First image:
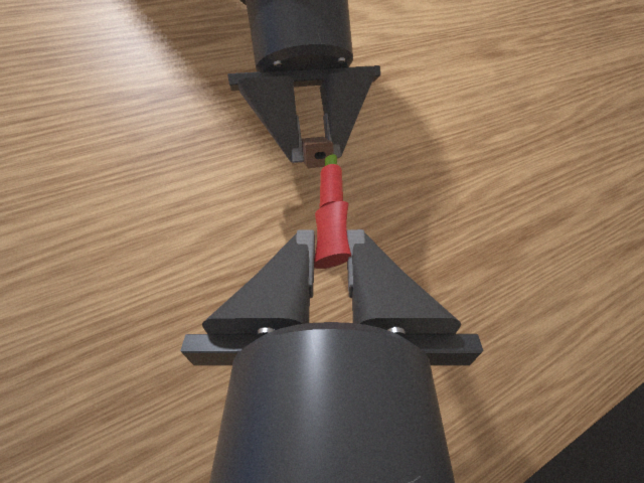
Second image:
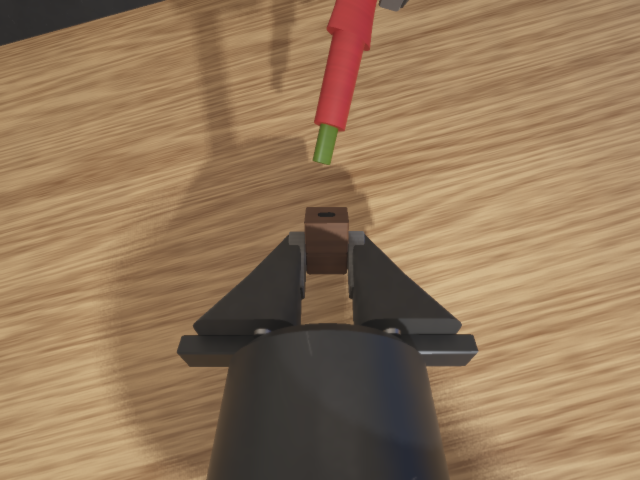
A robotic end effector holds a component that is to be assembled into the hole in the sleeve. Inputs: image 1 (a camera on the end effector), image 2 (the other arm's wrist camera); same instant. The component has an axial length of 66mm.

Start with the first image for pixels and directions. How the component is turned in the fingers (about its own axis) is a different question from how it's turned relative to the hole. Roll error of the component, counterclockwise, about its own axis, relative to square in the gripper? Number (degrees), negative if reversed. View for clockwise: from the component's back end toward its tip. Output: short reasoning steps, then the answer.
Across its tip, its midline runs from (325,160) to (336,155)
Square in the fingers, that would run from (324,158) to (337,158)
So it's rolled about 27° counterclockwise
Answer: 27
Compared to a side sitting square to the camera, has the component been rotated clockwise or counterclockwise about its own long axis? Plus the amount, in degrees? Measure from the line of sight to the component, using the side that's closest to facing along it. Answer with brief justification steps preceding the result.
Across its tip, its midline runs from (325,160) to (336,155)
Square to the camera, that would run from (324,158) to (337,158)
So it's rolled about 27° counterclockwise
Answer: Counterclockwise, 27°
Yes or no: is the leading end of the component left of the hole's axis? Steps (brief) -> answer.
Tip at (331,158), hole at (320,155)
Gap along the axis ≈ 20.3 mm
Pushed straight in, it lands at (322,150)
Its miss has a component of 2.6 px right
Scale that way ≈ 1.72 px/mm
Offset = 2.6 / 1.72 = 1.5 mm
Answer: No
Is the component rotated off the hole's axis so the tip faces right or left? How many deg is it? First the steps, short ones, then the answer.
Tip at (331,158)
50 mm back along its center line: (331,229)
If it were straight, that would be at (362,185)
The difference has a component of 26.0 px left
At about 2.47 px/mm, that's 26.0 / 2.47 = 10.5 mm
Its back end leans asin(10.5 / 50) = 12° that way, so its tip points right
Answer: Right, 12°
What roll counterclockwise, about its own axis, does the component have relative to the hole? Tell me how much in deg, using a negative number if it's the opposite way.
27
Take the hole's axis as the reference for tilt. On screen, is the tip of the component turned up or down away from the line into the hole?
up
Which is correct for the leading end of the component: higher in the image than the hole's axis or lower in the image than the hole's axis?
Higher
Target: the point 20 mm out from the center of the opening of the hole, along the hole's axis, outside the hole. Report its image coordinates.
(328,163)
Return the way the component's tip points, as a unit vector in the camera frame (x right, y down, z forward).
[0.00, -0.76, 0.65]
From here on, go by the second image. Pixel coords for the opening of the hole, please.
(326,214)
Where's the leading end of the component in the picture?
(321,163)
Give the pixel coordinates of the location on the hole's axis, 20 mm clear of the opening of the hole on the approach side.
(326,161)
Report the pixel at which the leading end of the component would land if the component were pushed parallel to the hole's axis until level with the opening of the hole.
(322,217)
